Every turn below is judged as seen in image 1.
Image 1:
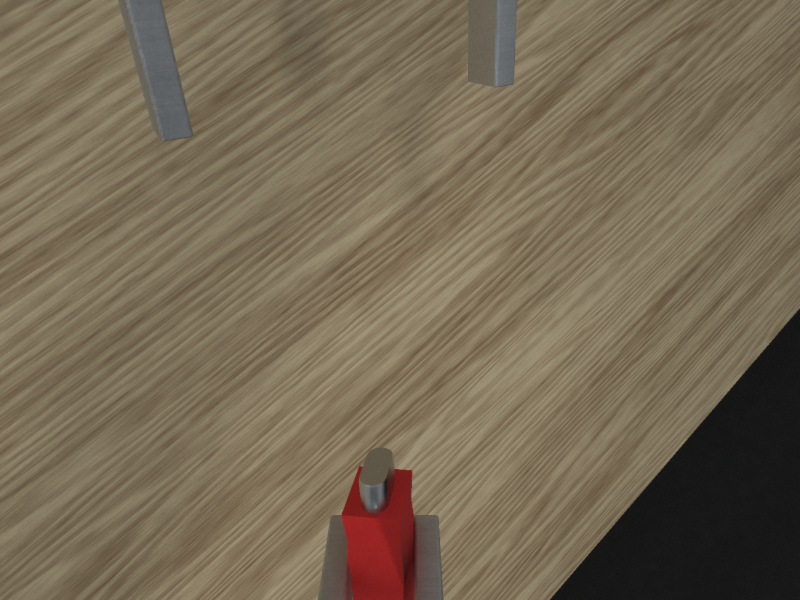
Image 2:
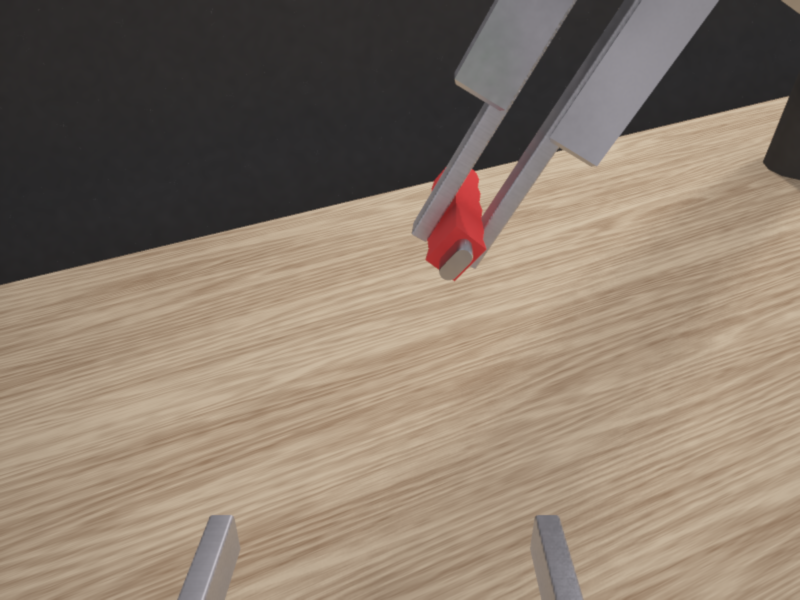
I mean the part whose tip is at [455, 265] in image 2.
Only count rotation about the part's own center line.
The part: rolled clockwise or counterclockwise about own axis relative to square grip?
clockwise

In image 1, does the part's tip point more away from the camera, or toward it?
toward

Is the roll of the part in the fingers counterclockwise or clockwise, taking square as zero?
clockwise
